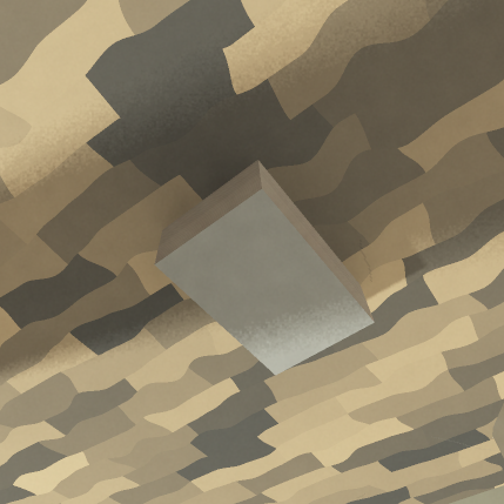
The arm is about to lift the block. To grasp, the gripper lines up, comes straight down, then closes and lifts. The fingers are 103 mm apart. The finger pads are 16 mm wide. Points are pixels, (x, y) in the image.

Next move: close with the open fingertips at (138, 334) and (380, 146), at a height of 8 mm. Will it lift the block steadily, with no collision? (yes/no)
yes
